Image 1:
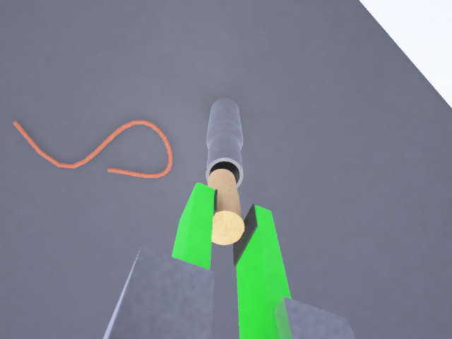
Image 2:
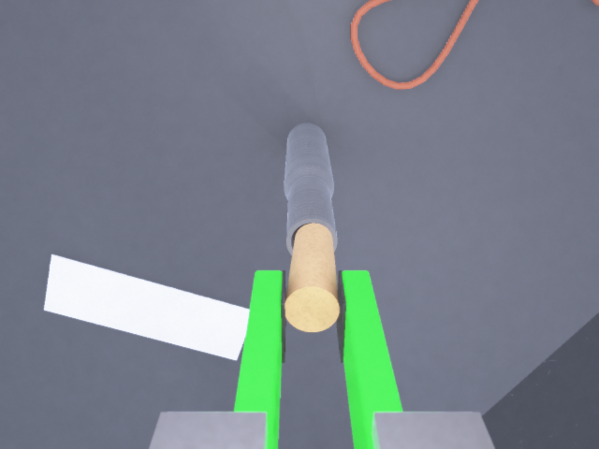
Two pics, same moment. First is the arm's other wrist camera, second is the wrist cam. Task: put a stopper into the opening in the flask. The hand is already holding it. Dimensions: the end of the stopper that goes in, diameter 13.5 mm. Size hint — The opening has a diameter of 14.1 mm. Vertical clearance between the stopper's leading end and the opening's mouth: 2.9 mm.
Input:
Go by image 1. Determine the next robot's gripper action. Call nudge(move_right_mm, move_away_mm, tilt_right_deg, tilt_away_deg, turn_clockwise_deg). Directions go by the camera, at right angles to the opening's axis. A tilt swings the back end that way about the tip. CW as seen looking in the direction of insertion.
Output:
nudge(1.3, -1.7, -2, -1, 0)
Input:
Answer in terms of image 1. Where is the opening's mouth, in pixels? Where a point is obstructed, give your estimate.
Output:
(224, 175)
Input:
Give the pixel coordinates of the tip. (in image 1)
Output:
(221, 181)
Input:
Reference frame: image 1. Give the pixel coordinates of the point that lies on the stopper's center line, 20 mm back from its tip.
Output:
(222, 202)
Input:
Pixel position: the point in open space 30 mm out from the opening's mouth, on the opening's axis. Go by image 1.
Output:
(224, 206)
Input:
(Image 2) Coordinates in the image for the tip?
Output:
(313, 240)
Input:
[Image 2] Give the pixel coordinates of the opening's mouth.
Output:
(311, 241)
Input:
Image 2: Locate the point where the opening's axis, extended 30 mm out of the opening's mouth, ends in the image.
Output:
(314, 290)
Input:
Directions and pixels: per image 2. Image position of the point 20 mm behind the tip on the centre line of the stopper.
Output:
(312, 271)
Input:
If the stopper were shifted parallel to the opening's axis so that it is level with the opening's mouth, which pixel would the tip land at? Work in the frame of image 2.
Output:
(313, 236)
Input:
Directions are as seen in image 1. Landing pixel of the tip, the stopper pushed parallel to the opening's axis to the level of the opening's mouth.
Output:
(221, 178)
